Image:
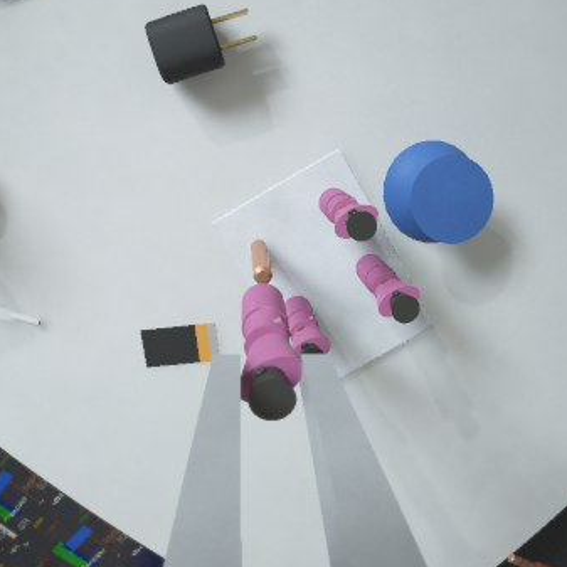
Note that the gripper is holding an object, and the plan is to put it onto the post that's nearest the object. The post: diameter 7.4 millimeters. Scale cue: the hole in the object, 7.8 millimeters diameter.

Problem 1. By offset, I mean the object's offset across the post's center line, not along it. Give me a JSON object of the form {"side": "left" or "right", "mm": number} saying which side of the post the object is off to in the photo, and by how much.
{"side": "left", "mm": 1.3}

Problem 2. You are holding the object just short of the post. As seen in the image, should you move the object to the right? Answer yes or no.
Yes

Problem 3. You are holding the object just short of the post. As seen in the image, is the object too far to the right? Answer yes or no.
No

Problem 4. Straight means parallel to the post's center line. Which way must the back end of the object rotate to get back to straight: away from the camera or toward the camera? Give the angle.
Toward the camera, 3°

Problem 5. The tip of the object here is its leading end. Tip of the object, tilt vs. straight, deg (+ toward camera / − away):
3°

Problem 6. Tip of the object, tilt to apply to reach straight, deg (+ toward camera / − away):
-3°

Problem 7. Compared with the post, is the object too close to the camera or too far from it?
Too far

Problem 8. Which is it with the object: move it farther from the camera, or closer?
Move it closer to the camera, 2.2 mm.

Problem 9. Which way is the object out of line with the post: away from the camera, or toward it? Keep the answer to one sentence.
It is out of line away from the camera.
